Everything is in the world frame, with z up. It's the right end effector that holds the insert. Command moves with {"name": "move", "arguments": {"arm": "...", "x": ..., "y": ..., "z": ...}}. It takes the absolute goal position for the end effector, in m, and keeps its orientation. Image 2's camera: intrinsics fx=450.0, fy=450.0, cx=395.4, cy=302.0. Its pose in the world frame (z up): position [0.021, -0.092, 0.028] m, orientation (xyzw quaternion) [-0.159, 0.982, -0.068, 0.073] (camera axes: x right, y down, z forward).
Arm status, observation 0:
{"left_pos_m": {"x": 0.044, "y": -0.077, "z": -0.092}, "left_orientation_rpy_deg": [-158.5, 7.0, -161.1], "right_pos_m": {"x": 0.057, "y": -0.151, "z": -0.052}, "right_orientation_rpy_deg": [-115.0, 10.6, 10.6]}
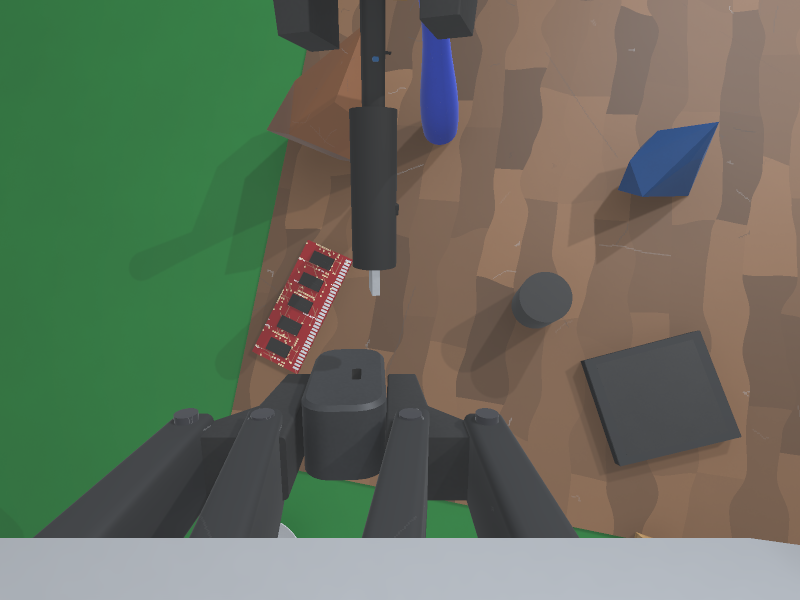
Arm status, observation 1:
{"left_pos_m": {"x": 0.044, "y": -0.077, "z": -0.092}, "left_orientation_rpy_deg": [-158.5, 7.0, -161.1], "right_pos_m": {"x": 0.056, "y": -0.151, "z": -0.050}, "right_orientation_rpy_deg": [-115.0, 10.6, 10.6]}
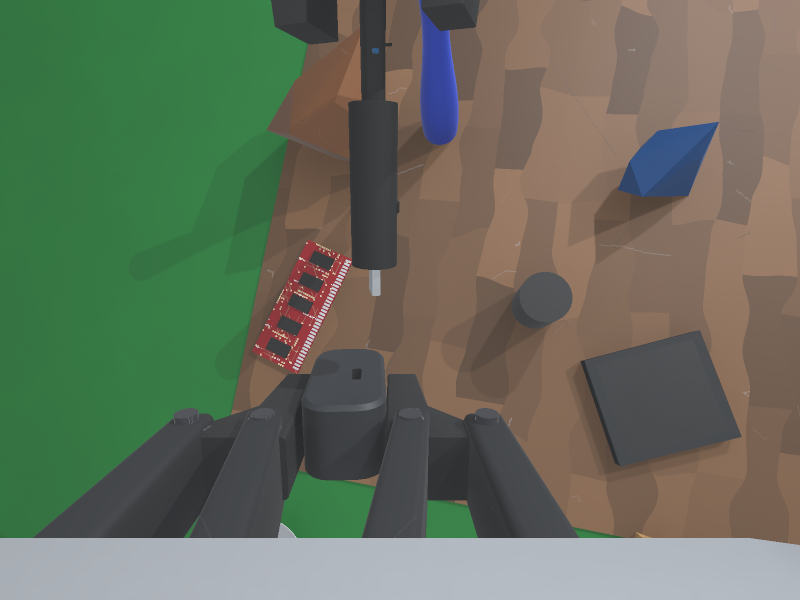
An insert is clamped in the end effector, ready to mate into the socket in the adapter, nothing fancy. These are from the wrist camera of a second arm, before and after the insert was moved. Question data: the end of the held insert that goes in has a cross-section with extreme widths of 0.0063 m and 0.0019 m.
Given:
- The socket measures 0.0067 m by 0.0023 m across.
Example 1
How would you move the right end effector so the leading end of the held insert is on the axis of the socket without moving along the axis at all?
{"name": "move", "arguments": {"arm": "right", "x": 0.060, "y": -0.150, "z": -0.050}}
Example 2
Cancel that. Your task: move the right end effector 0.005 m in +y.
{"name": "move", "arguments": {"arm": "right", "x": 0.056, "y": -0.146, "z": -0.050}}
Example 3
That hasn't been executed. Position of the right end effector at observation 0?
{"x": 0.057, "y": -0.151, "z": -0.052}
